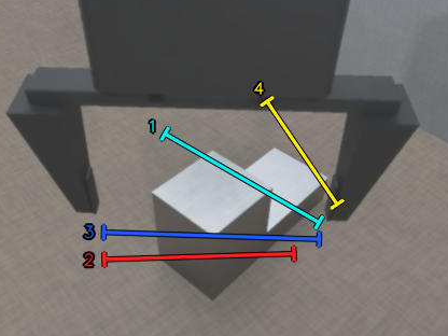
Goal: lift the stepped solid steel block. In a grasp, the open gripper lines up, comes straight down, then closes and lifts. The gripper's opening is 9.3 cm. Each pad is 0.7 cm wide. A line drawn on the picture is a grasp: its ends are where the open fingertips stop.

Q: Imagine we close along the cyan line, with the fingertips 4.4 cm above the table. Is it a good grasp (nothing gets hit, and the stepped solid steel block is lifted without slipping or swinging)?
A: Yes.
